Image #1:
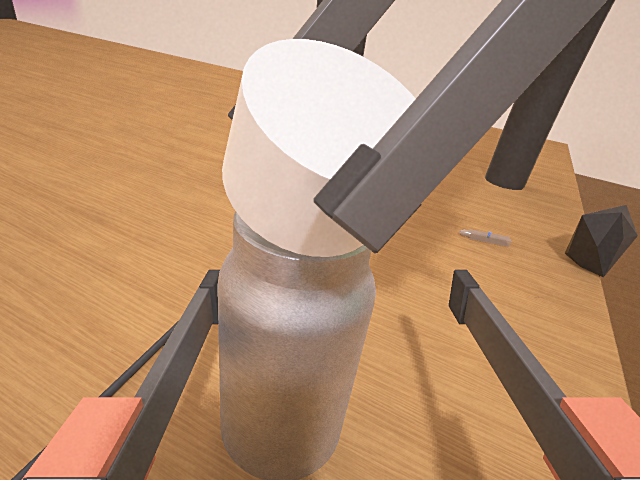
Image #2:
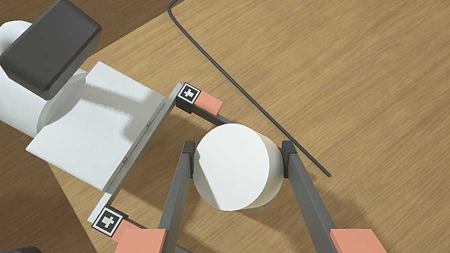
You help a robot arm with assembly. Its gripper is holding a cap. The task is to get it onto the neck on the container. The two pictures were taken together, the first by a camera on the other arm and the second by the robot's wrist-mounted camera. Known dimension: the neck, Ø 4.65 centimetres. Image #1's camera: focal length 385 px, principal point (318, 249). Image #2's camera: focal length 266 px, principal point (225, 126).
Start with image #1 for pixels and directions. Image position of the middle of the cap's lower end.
(306, 184)
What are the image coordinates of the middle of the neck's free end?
(305, 218)
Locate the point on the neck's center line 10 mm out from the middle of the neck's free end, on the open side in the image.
(309, 190)
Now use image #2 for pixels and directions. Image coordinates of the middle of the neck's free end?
(248, 174)
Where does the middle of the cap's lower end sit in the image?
(248, 169)
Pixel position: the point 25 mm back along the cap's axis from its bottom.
(231, 166)
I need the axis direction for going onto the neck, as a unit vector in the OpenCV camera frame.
[0.00, 0.28, 0.96]
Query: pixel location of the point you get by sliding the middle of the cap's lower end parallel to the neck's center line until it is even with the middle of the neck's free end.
(246, 171)
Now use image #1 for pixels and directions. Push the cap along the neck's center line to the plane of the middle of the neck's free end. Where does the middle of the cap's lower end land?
(302, 221)
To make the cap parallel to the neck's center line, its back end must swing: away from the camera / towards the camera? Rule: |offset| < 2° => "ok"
Away
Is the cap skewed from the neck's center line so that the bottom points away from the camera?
Yes
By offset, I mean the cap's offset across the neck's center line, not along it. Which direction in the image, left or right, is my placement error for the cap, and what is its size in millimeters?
Left, 1.0 mm
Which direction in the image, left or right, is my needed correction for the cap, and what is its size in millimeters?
Right, 1.0 mm
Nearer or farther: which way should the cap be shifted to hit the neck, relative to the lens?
Farther
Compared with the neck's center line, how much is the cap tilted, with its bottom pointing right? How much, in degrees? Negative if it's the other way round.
-14
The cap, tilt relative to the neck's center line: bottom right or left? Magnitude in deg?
Left, 14°
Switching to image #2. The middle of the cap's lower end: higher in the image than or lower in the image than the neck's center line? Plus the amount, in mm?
Higher, 2.0 mm
